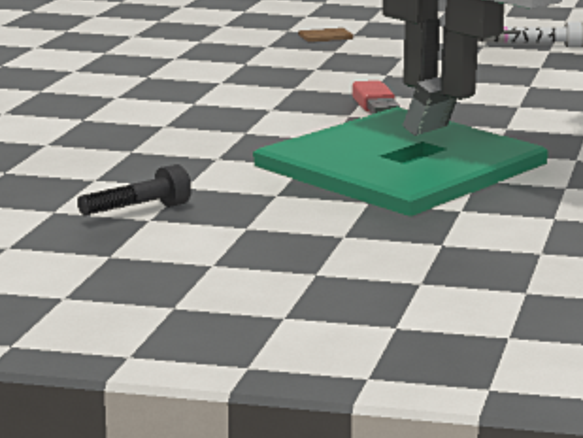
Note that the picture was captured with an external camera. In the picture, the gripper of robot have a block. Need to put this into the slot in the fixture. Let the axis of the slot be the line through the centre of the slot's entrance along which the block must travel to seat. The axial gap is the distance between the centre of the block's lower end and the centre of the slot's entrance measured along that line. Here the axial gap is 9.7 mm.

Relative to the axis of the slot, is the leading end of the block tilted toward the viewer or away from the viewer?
away

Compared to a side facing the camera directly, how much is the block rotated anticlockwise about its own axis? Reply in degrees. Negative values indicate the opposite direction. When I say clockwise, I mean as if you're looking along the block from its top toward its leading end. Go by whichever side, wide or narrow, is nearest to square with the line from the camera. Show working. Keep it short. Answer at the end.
Across its leading end, its midline runs from (419, 123) to (429, 131)
Square to the camera, that would run from (417, 124) to (431, 129)
So it's rolled about 34° clockwise
Answer: -34

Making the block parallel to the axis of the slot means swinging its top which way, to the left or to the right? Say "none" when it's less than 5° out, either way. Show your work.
Leading end at (424, 127)
20 mm back along its center line: (439, 86)
If it were straight, that would be at (425, 80)
The difference has a component of 13.7 px to the right
At about 2.49 px/mm, that's 13.7 / 2.49 = 5.5 mm
Its top leans asin(5.5 / 20) = 16° that way, so its leading end points to the left
Answer: left

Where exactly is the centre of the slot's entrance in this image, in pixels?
(413, 152)

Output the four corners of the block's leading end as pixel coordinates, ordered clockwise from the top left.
(404, 128), (434, 118), (444, 126), (414, 135)

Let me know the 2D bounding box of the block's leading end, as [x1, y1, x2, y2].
[404, 118, 444, 135]

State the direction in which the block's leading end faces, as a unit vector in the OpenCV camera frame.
[-0.35, 0.82, 0.45]

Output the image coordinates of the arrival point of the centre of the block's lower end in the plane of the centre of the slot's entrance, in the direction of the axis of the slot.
(424, 149)

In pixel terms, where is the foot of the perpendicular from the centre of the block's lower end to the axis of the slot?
(414, 130)
